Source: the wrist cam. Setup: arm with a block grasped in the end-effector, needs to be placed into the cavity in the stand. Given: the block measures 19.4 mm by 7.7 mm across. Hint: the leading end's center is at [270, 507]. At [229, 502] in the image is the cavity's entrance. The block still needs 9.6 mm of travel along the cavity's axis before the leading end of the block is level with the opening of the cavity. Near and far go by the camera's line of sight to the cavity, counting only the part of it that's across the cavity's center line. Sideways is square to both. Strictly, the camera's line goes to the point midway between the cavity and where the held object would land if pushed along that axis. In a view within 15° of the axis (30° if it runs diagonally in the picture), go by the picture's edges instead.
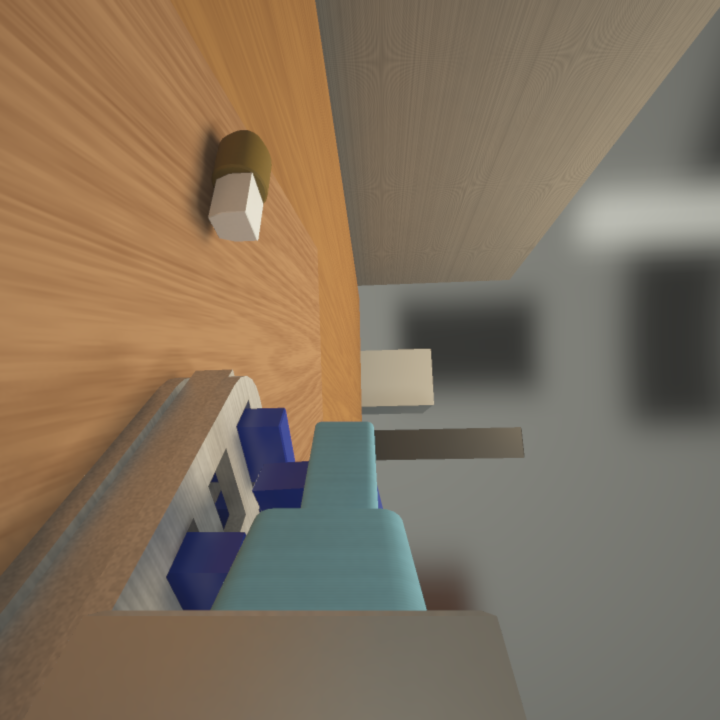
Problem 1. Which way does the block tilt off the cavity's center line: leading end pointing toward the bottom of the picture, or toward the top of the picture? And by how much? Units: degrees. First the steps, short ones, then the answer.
Leading end at [270, 507]
10 mm back along its center line: [311, 505]
If it were straight, that would be at [313, 506]
The difference has a component of 1.6 px toward the top of the picture
At about 4.75 px/mm, that's 1.6 / 4.75 = 0.3 mm
Its tail end leans asin(0.3 / 10) = 2° that way, so its leading end points toward the bottom of the picture
=> 2° down
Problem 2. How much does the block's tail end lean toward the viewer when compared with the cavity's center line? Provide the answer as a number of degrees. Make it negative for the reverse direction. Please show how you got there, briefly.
Leading end at [270, 507]
10 mm back along its center line: [311, 505]
If it were straight, that would be at [313, 506]
The difference has a component of 1.3 px toward the viewer
At about 0.75 px/mm, that's 1.3 / 0.75 = 1.7 mm
Its tail end leans asin(1.7 / 10) = 10° that way, so its leading end points away from the viewer
=> 10
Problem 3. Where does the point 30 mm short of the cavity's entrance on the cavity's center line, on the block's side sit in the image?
[359, 500]
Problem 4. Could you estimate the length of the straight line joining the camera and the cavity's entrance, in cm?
10.0 cm
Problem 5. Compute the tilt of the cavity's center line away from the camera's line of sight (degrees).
69
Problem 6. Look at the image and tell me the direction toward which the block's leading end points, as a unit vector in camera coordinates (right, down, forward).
[-0.97, 0.12, 0.19]
